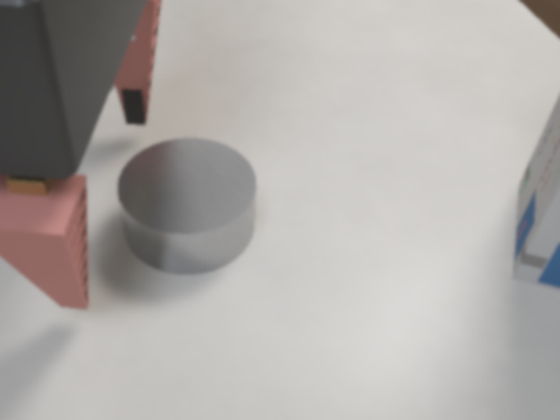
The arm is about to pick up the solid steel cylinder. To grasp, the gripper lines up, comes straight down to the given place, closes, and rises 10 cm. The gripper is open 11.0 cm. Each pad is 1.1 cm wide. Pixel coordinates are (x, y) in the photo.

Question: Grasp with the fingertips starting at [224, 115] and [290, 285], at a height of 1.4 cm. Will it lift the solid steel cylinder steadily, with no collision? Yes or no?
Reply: No
